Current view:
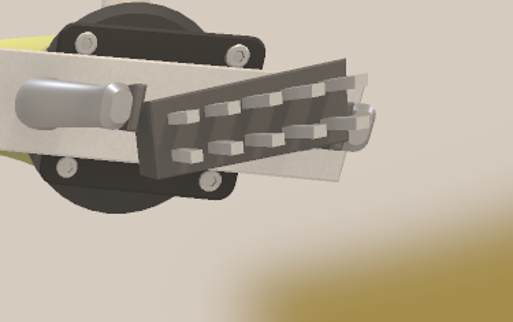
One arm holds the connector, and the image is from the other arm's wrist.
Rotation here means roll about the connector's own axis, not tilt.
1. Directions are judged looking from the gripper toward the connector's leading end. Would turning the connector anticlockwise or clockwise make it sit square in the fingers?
Anticlockwise
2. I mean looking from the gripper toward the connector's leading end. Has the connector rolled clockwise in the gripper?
Yes
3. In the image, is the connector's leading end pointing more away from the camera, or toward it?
Toward
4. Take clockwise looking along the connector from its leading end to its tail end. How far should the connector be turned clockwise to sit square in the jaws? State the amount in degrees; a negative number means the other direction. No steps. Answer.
17
